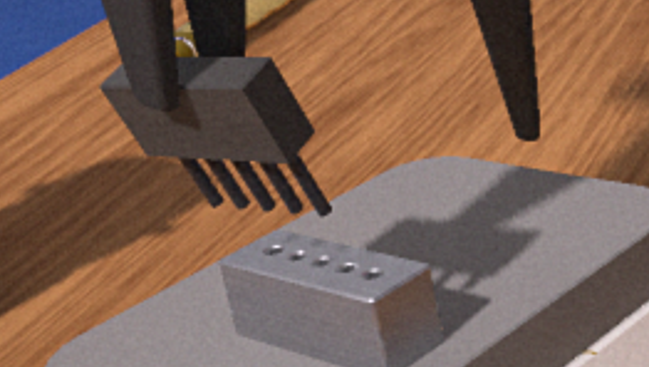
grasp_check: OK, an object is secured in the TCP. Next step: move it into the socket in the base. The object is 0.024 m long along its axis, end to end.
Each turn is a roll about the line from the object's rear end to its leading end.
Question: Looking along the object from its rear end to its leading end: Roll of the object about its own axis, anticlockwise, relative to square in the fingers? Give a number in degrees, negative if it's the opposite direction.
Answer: 5

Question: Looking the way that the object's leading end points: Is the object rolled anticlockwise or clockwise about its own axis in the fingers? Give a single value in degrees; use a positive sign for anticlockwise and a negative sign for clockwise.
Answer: 5

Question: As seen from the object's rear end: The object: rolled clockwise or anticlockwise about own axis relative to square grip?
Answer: Anticlockwise

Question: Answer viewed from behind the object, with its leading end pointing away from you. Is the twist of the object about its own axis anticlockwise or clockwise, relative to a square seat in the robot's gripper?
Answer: Anticlockwise
